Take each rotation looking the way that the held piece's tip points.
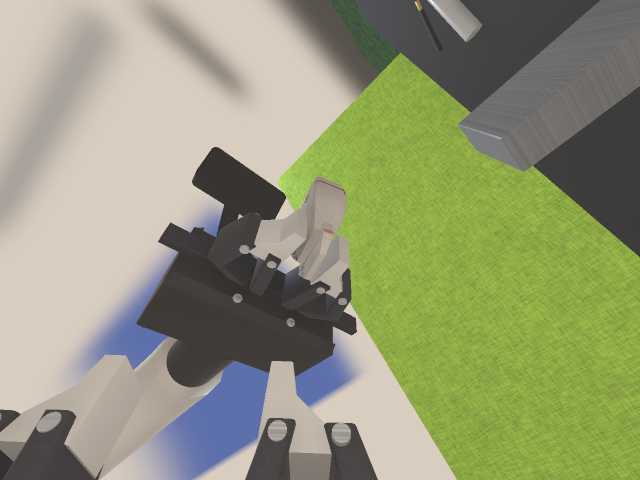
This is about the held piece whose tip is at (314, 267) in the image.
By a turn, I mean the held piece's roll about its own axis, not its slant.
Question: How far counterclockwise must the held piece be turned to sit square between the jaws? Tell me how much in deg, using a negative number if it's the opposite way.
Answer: 14
